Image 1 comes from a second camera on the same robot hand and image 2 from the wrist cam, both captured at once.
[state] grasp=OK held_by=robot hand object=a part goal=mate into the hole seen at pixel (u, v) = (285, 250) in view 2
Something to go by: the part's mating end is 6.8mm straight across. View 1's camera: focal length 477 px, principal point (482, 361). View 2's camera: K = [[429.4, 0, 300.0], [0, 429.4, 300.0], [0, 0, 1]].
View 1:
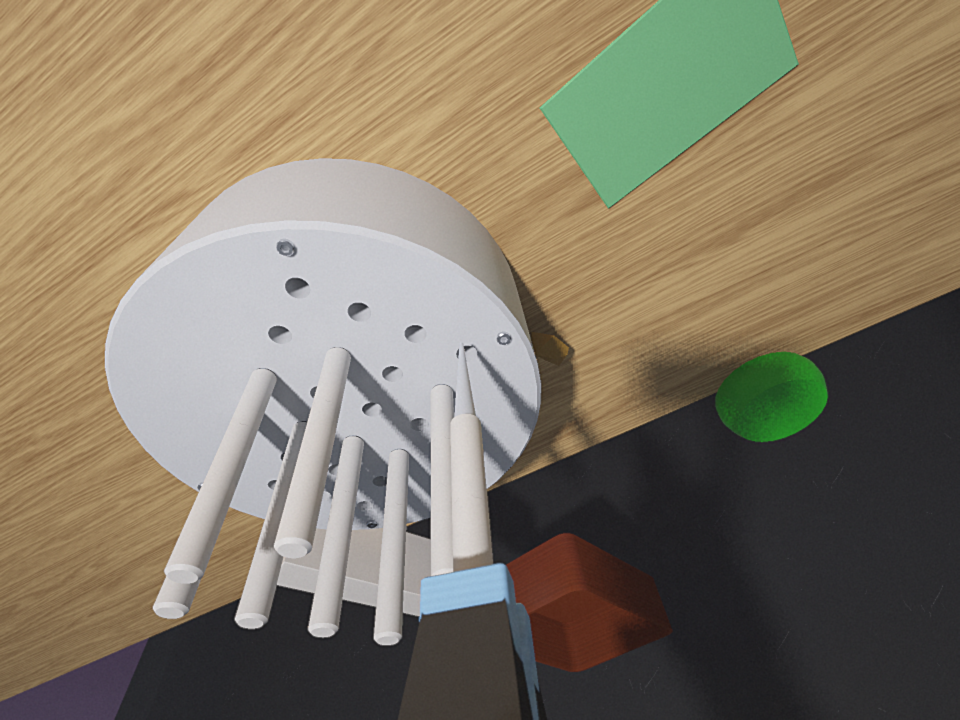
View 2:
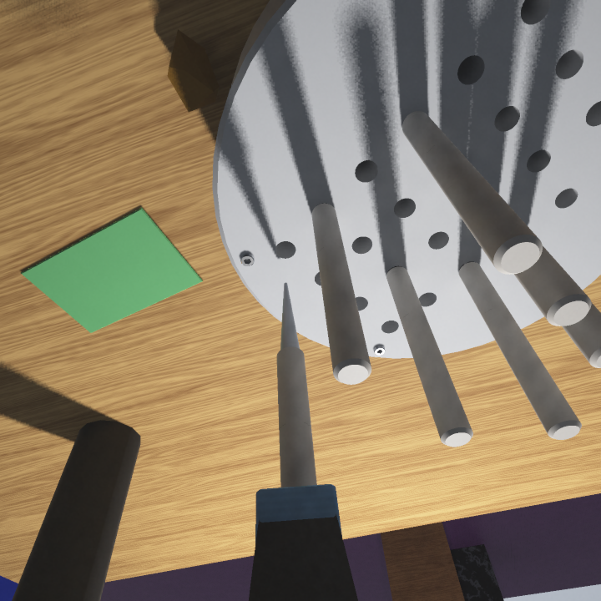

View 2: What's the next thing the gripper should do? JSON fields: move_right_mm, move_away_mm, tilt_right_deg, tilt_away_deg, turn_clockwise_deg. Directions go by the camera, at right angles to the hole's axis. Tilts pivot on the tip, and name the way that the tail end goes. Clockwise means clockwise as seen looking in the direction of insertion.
{"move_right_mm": 0.4, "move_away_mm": -10.9, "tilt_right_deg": -1, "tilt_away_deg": 0, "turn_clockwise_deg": 0}
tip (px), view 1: (461, 343)
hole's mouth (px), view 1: (466, 353)
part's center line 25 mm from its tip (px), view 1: (463, 392)
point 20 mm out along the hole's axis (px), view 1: (470, 389)
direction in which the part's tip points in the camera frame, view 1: [-0.07, -0.63, 0.77]
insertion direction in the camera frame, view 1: [-0.09, -0.63, 0.77]
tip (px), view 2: (285, 283)
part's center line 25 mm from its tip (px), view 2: (288, 327)
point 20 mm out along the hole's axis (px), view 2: (286, 280)
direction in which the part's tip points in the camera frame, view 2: [-0.07, -0.63, 0.77]
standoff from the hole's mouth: 0.008 m
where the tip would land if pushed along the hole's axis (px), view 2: (285, 272)
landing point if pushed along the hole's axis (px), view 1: (460, 331)
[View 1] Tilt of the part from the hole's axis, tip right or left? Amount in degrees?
1.1° right
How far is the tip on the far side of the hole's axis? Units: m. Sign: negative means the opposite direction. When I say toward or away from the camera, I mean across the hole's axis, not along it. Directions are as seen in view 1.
-0.011
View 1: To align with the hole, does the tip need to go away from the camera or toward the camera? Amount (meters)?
0.011 m away
